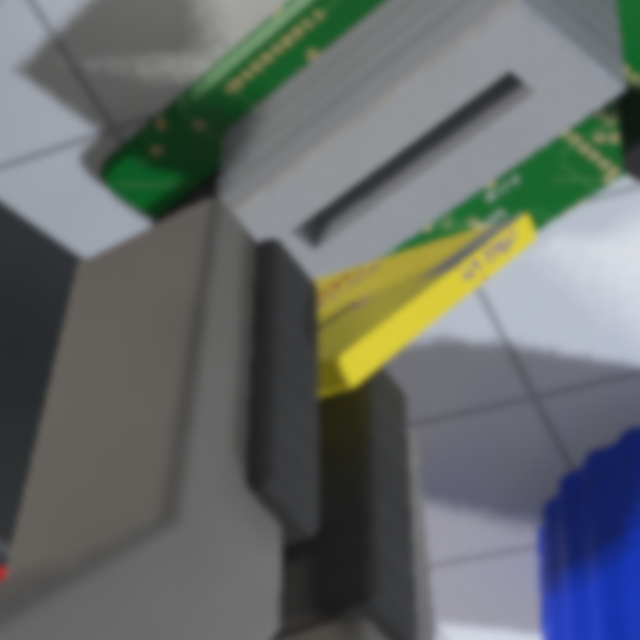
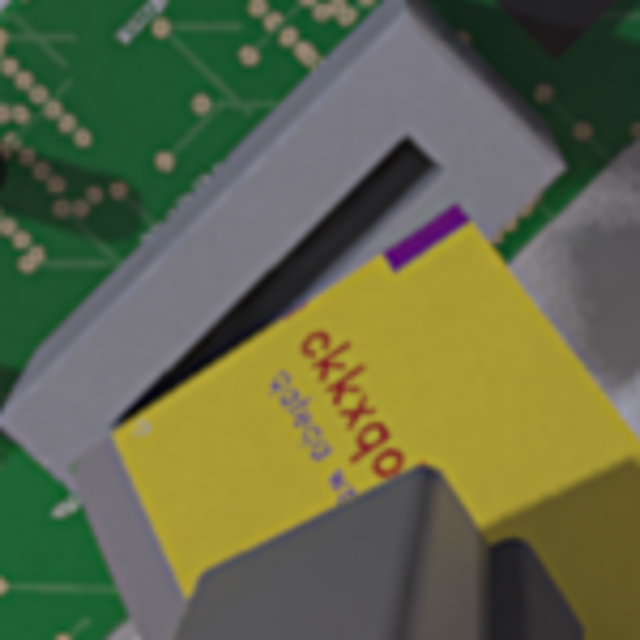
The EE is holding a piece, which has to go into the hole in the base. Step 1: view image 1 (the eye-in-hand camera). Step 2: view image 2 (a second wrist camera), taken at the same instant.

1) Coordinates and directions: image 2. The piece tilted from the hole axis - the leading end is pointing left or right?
Left
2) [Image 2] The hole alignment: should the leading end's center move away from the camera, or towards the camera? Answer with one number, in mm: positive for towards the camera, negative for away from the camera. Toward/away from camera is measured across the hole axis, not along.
-1.3
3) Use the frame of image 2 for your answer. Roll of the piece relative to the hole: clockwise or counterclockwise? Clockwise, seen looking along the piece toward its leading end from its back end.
Clockwise
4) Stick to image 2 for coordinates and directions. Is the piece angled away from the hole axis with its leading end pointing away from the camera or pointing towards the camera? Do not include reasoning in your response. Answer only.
Towards
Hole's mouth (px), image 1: [406, 165]
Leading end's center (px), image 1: [397, 266]
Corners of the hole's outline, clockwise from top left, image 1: [289, 232], [509, 70], [536, 91], [314, 250]
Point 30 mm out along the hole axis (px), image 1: [399, 438]
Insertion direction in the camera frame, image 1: [0.16, -0.71, 0.69]
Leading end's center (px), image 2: [267, 343]
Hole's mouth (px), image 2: [271, 302]
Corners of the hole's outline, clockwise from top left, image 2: [107, 426], [407, 132], [445, 169], [145, 460]
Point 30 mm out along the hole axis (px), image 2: [226, 519]
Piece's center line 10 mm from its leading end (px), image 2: [343, 475]
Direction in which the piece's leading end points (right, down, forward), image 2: [-0.42, -0.50, 0.76]
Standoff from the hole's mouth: 11.0 mm
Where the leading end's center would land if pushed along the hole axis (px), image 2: [280, 282]
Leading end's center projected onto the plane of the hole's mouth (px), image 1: [400, 176]
